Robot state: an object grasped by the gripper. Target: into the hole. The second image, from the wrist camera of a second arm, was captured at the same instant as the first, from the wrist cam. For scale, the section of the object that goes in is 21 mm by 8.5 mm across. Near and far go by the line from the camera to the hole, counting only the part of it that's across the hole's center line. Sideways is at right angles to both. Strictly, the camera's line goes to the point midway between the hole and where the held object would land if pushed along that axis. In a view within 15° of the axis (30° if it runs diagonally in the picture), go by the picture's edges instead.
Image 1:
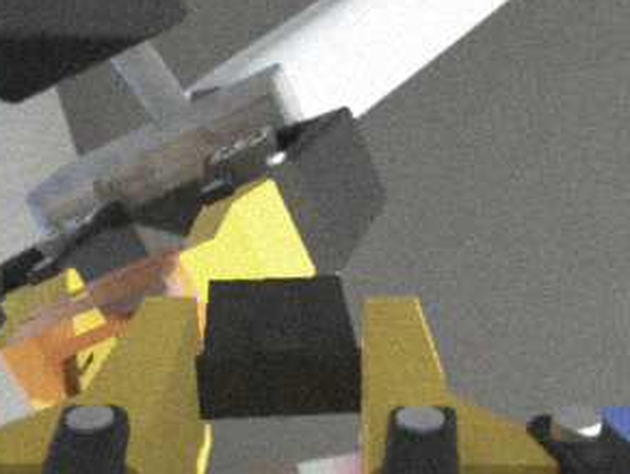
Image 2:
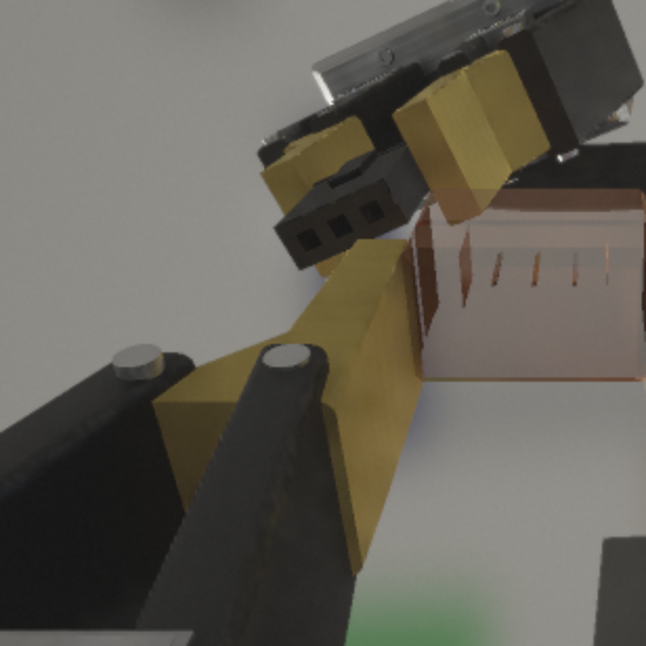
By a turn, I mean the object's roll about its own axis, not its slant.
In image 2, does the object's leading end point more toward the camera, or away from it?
Toward
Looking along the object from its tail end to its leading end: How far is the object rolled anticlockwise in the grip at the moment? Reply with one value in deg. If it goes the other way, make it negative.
0
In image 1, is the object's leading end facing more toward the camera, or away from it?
Away
